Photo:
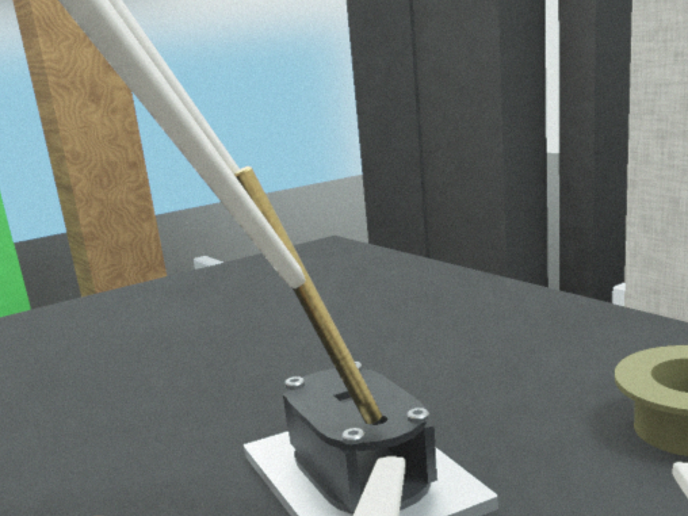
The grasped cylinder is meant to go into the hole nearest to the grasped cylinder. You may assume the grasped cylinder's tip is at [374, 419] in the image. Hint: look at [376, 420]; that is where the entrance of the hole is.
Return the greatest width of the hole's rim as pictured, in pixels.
22
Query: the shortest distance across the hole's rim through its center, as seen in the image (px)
10
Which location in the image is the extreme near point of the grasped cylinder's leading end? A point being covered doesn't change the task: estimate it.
[374, 423]
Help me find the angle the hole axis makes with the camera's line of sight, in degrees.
63
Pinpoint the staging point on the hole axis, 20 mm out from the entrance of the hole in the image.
[370, 349]
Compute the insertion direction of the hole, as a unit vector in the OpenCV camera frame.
[0.07, 0.93, 0.35]
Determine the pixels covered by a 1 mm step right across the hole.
3.8
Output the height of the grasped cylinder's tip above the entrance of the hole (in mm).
2.4
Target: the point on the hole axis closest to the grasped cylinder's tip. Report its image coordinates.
[376, 411]
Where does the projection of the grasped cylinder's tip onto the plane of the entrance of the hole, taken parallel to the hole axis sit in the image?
[374, 427]
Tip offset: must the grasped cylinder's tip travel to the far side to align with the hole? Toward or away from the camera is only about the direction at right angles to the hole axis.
yes
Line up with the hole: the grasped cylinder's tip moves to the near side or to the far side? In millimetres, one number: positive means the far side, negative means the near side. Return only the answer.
4.4
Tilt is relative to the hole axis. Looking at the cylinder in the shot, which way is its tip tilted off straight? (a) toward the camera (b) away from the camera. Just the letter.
b
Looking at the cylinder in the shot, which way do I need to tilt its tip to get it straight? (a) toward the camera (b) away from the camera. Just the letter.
a
